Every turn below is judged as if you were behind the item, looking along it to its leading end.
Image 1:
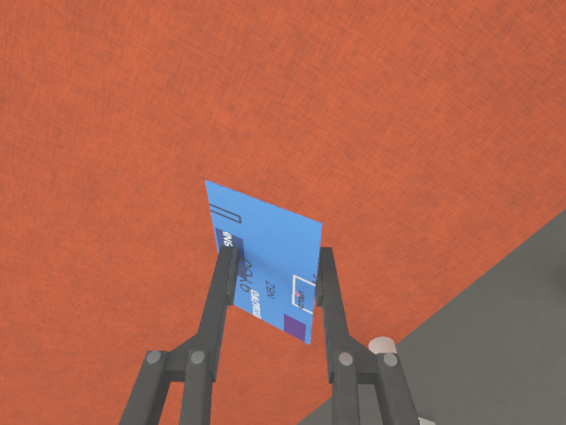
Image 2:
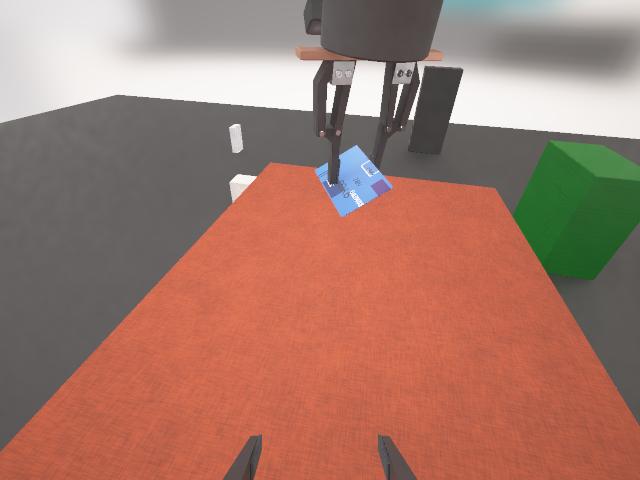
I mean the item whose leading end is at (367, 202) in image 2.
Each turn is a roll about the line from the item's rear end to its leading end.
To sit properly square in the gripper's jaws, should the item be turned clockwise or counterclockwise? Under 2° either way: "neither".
Counterclockwise
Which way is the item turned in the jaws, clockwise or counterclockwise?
Clockwise
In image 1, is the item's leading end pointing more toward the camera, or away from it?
Away
